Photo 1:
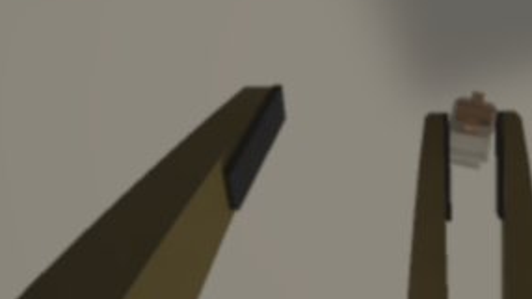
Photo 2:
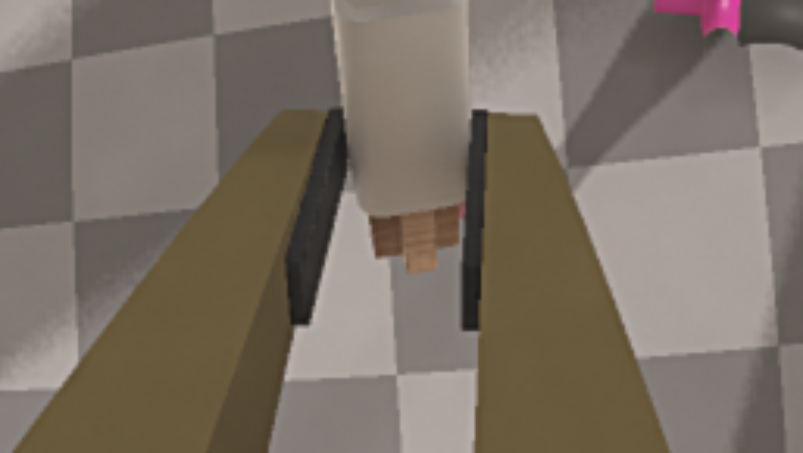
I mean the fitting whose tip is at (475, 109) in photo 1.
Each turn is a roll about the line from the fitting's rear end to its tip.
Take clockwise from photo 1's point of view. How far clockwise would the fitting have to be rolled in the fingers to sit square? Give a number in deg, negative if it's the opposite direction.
-14
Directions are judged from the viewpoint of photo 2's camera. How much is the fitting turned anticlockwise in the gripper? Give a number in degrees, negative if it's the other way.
14
